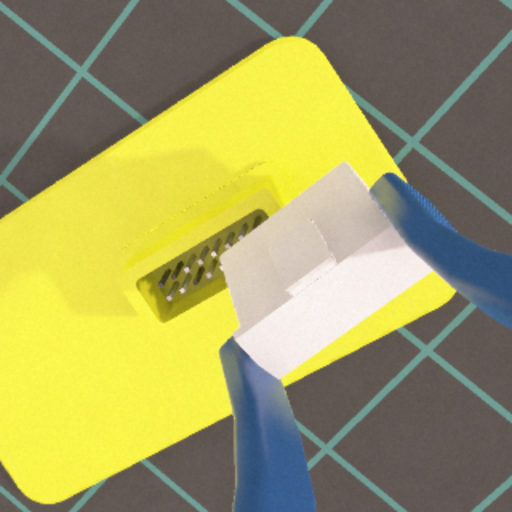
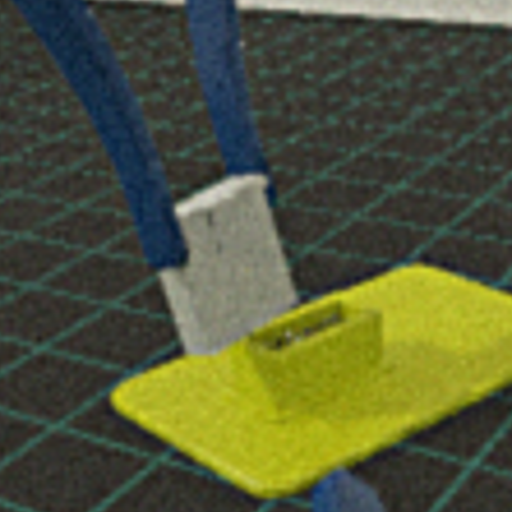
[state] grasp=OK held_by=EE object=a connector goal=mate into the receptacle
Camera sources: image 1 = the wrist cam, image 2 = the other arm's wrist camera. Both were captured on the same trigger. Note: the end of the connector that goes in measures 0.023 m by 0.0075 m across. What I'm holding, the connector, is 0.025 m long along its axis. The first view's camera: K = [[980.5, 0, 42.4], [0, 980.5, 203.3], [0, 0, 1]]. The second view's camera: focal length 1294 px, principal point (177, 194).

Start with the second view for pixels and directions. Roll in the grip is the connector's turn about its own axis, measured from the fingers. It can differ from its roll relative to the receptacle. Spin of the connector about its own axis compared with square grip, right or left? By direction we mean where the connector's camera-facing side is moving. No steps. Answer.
Left

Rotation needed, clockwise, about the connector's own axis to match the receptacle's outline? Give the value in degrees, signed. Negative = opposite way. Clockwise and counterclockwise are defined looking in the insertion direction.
6

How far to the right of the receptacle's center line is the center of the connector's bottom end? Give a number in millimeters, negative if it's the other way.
-11.8

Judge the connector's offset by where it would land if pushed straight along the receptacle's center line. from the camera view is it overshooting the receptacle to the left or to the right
to the left

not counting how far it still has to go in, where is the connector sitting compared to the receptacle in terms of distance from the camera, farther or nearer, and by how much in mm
nearer, 9.3 mm

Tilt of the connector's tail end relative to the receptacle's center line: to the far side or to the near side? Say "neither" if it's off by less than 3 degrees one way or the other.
Far side

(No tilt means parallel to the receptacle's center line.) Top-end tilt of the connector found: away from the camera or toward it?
The top end is tilted 7° away from the camera.
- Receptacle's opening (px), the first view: (210, 267)
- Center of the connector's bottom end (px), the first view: (295, 227)
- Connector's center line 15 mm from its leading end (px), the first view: (317, 269)
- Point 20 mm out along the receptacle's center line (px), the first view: (193, 307)
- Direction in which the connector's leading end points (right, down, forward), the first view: [0.05, -0.35, 0.93]
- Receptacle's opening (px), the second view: (307, 324)
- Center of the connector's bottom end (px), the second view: (243, 328)
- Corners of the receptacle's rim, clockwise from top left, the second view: (244, 337), (337, 299), (367, 311), (274, 351)
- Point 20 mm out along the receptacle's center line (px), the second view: (303, 225)
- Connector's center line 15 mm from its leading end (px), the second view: (219, 252)
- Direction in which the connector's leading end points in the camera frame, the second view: [0.30, 0.93, 0.19]
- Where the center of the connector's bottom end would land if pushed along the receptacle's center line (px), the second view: (244, 349)
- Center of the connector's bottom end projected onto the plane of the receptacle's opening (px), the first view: (296, 220)

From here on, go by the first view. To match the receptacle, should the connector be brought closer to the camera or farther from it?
Farther

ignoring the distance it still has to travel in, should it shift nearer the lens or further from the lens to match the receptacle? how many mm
further from the lens, 11.0 mm

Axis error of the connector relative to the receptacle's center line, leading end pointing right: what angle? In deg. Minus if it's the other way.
-15
